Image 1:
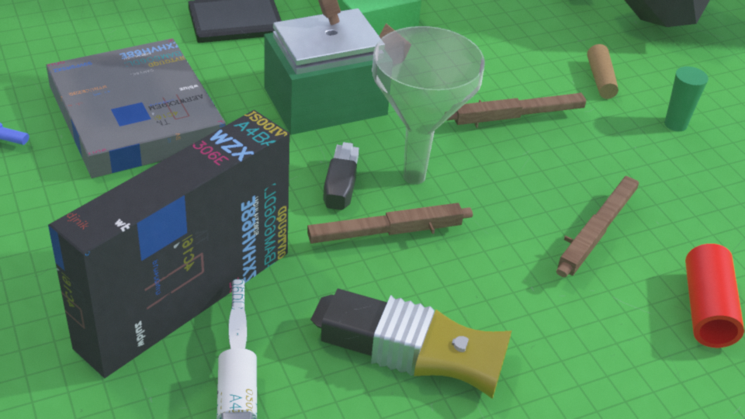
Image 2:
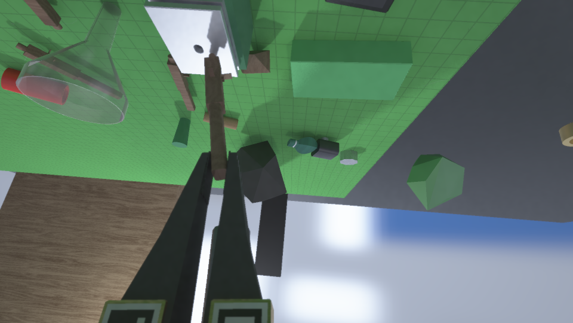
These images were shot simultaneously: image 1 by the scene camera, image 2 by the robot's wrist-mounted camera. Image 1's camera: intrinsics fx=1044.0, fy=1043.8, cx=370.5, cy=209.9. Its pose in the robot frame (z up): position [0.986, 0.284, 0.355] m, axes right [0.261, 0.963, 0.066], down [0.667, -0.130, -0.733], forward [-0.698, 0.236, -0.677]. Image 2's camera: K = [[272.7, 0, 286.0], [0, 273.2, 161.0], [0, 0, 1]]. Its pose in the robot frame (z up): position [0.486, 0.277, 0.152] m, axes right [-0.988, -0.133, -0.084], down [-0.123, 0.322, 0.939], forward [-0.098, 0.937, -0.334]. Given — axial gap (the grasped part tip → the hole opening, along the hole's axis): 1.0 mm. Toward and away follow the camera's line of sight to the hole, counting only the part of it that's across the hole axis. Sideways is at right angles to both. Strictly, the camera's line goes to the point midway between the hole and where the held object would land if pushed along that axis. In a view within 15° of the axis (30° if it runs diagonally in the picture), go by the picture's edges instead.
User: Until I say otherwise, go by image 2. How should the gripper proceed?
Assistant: Swing the grasped part's tail end 8.4° left and 20.3° to the far side, pivoting on its leading end. Shift the grasped part 8.1 mm left and 1.6 mm to the near side. Then guide it straight in.
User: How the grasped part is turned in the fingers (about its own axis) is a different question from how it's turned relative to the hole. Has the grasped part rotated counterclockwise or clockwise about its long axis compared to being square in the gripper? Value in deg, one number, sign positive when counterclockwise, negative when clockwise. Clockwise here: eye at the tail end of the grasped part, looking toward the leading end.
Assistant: 0.0
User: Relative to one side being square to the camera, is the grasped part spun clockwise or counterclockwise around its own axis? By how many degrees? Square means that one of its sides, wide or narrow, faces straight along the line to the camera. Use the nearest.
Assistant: Hard to tell from this view: probably between 15.0° clockwise and 21.0° counterclockwise. A closer look or another angle would help.
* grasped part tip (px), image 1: (335, 22)
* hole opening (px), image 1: (331, 32)
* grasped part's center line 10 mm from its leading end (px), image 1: (329, 6)
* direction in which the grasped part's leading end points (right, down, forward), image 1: [0.28, 0.80, 0.53]
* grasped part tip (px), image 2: (212, 57)
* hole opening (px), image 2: (198, 49)
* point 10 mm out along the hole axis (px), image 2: (195, 63)
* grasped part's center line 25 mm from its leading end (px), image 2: (214, 85)
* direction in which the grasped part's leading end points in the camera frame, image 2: [-0.19, -0.81, 0.56]
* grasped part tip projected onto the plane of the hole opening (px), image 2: (212, 55)
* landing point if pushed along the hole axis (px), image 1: (334, 24)
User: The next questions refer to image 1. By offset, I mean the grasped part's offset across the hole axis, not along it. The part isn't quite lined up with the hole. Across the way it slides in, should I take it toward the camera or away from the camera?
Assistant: toward
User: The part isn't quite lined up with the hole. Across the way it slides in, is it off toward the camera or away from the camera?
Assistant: away
